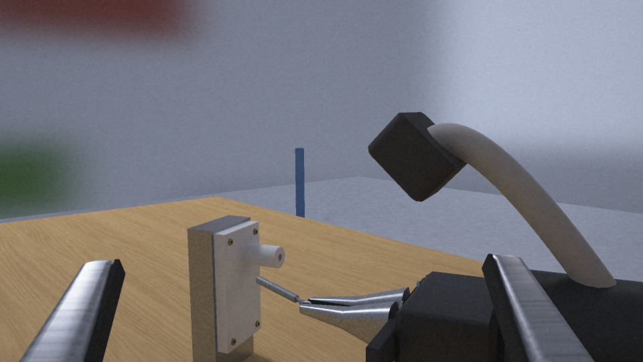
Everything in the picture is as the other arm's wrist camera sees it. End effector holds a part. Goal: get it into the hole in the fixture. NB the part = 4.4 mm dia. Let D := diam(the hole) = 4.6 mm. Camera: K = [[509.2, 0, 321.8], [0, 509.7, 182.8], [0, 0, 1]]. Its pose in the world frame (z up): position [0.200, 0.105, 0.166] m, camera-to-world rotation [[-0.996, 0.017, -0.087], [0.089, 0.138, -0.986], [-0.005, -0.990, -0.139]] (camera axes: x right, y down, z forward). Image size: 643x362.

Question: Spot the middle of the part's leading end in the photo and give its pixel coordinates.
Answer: (257, 279)

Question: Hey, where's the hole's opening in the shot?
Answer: (280, 257)

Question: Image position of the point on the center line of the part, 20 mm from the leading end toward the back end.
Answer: (283, 292)

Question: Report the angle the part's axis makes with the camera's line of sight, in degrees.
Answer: 53

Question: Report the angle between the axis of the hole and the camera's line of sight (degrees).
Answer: 63

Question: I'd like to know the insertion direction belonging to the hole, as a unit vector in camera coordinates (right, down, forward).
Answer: [-0.92, -0.05, 0.40]

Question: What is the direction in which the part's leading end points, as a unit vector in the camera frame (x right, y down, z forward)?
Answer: [-0.78, -0.26, 0.57]

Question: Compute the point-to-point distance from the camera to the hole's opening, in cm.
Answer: 32.3 cm

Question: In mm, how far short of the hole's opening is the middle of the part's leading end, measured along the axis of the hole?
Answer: 1.7 mm

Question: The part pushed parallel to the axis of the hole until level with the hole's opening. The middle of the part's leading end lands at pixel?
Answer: (255, 278)

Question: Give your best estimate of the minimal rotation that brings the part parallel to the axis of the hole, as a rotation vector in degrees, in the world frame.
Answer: [5, 9, 14]

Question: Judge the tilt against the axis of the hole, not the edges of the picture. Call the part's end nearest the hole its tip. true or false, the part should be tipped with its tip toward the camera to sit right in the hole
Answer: true

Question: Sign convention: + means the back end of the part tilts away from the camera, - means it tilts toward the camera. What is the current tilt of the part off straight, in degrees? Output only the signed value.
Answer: -10

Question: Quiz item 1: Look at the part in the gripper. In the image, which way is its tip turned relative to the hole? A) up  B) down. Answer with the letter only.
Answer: A

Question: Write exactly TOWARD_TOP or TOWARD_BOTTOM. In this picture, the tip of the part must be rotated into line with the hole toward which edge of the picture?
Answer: TOWARD_BOTTOM

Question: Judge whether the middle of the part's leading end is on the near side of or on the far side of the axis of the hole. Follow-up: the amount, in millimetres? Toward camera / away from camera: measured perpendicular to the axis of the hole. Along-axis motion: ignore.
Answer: 26.7 mm to the near side

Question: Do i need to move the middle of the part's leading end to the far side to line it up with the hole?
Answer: yes

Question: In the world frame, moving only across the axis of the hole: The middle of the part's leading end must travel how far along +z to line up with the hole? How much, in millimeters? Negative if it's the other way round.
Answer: 4.5

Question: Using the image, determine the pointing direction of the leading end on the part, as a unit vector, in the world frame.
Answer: [0.72, -0.67, 0.18]
